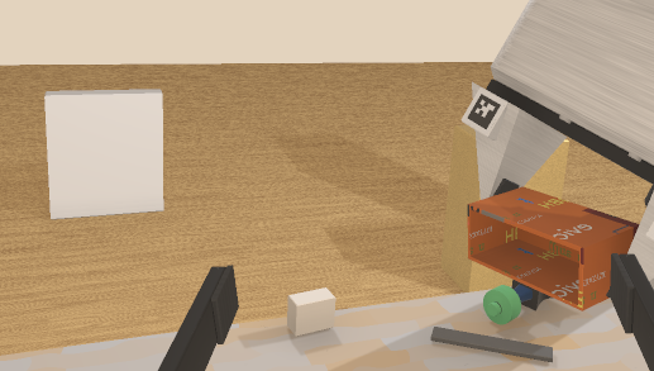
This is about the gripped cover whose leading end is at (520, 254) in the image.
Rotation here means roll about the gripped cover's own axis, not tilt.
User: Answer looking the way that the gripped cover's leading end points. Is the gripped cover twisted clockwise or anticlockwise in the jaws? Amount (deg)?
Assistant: 15° clockwise
